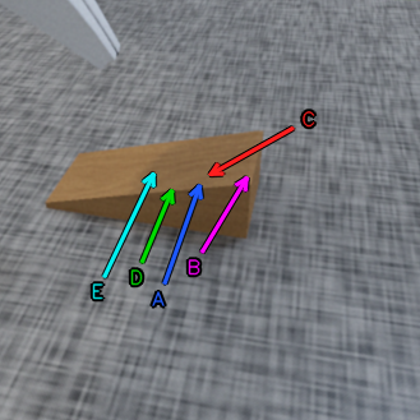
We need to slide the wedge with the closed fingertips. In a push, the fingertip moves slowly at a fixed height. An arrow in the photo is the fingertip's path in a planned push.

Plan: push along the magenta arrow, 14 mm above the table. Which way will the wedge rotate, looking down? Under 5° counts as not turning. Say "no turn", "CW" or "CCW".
CCW
